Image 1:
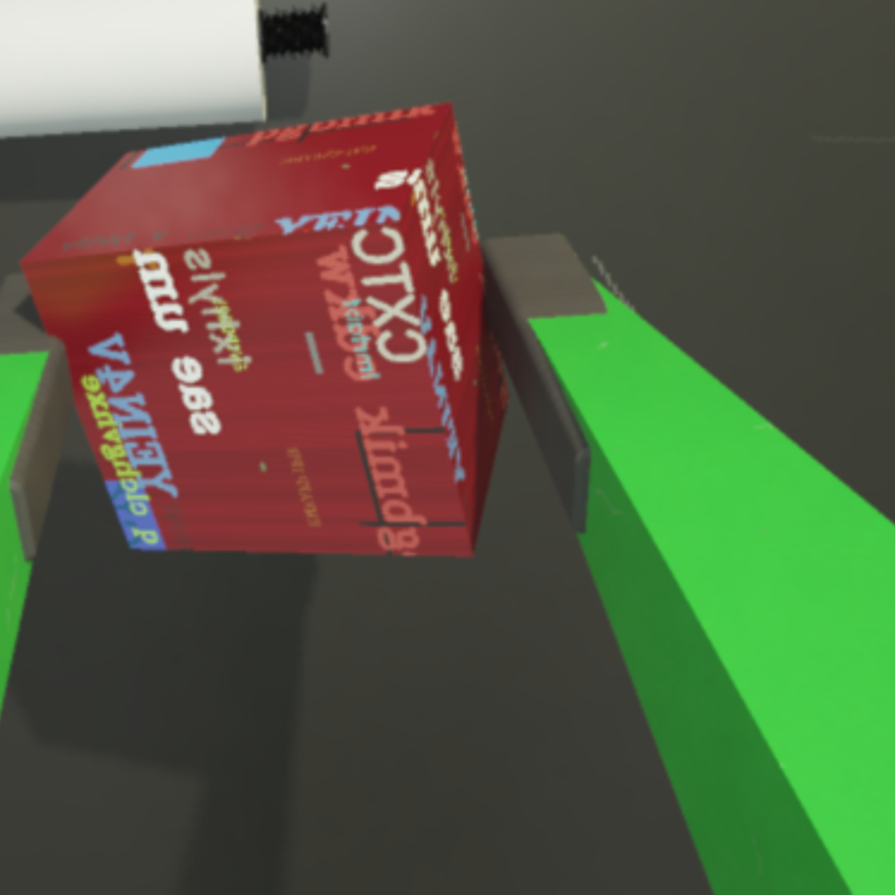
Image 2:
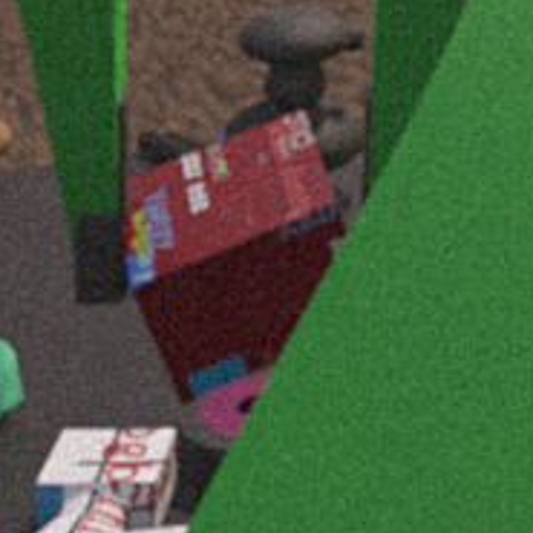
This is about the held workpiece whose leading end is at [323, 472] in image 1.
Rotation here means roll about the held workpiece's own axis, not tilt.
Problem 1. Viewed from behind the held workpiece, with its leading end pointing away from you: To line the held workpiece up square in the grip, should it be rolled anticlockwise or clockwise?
Anticlockwise
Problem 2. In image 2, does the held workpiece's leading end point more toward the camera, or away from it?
Toward
